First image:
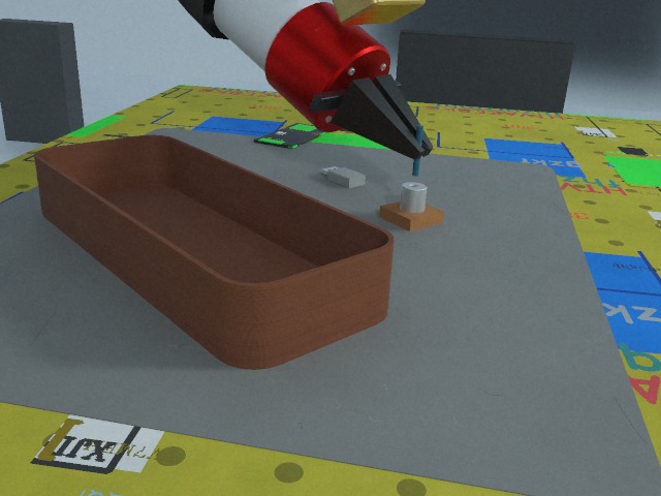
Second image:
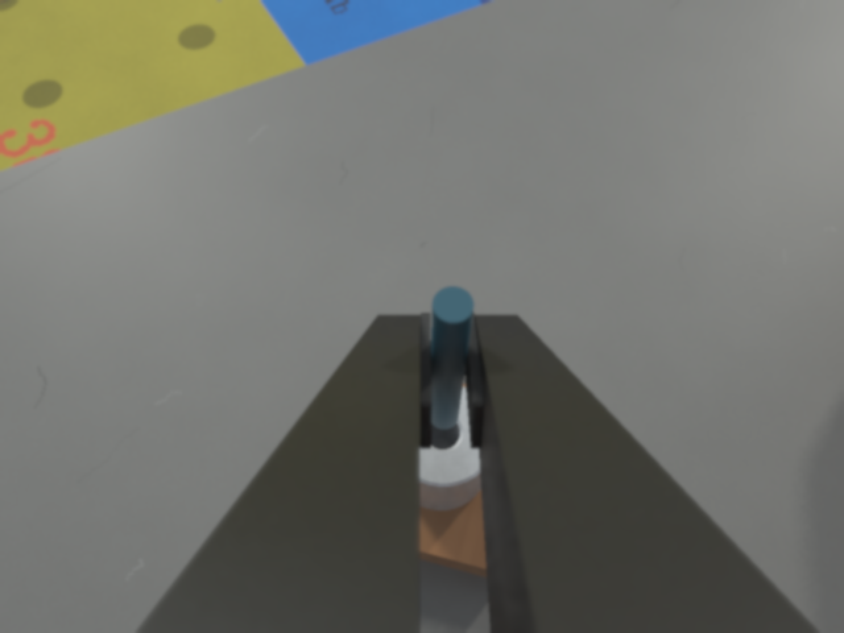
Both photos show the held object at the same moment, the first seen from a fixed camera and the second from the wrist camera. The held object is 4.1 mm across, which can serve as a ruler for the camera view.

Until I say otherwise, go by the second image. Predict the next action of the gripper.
It's lined up and straight, so push it straight in.
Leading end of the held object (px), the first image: (415, 175)
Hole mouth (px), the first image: (414, 185)
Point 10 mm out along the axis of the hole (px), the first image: (415, 170)
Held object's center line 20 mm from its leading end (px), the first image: (418, 144)
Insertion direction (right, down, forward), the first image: [-0.05, 0.91, 0.40]
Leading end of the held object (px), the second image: (444, 415)
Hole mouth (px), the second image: (442, 431)
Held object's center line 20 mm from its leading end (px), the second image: (449, 353)
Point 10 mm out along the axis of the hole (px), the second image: (444, 407)
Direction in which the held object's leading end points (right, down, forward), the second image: [0.00, 0.47, 0.88]
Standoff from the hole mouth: 7.2 mm
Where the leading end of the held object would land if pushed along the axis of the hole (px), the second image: (442, 431)
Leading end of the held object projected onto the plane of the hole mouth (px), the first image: (414, 185)
